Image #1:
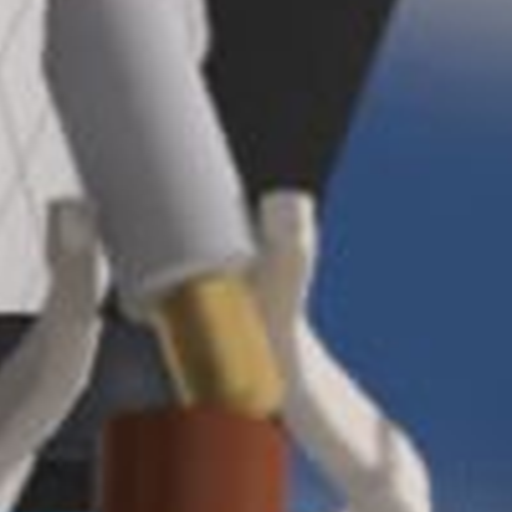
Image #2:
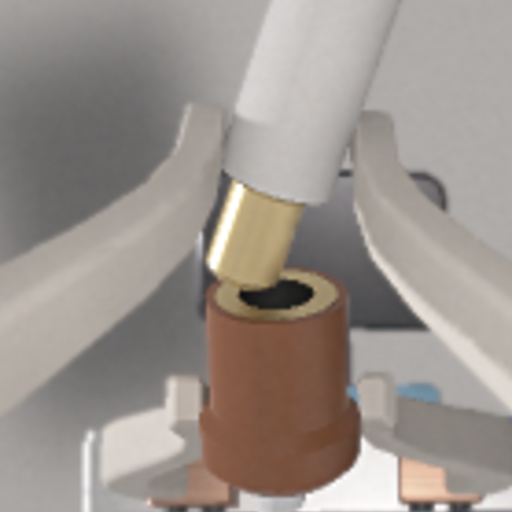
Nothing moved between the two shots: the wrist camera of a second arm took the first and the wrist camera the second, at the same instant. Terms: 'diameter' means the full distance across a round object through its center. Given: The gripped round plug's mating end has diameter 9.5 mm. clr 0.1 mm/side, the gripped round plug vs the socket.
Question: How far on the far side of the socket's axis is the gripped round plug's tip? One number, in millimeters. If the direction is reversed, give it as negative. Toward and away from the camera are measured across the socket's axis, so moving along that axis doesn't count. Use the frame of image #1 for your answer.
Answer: 0.6
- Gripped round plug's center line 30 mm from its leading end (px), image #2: [316, 57]
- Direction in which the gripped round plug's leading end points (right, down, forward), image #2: [-0.32, 0.92, 0.24]
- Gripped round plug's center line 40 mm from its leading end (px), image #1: [114, 56]
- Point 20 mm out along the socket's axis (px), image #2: [272, 144]
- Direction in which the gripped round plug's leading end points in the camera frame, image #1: [0.31, 0.92, -0.23]
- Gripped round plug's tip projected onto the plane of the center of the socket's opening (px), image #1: [241, 443]
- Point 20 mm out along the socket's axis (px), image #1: [198, 247]
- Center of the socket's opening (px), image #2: [276, 294]
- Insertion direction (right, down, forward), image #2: [0.02, 0.96, 0.29]

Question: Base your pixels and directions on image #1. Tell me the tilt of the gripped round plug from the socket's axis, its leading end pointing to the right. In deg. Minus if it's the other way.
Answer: 20

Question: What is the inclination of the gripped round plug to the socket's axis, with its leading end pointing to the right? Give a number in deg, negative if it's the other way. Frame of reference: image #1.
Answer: 20
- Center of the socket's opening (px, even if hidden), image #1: [193, 440]
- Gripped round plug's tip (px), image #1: [241, 420]

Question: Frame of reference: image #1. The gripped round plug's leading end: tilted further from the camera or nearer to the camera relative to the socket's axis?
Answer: Further

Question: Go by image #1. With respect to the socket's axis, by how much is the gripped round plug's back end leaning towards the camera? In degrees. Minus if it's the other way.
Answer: 3
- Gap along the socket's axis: 2.4 mm
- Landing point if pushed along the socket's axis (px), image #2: [239, 296]
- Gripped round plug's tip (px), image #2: [239, 278]

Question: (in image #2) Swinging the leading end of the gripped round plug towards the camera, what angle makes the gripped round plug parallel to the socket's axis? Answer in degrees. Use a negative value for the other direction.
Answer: -1

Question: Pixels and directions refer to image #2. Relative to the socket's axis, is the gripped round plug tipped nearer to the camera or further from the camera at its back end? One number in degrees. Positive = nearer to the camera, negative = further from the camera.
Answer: -1
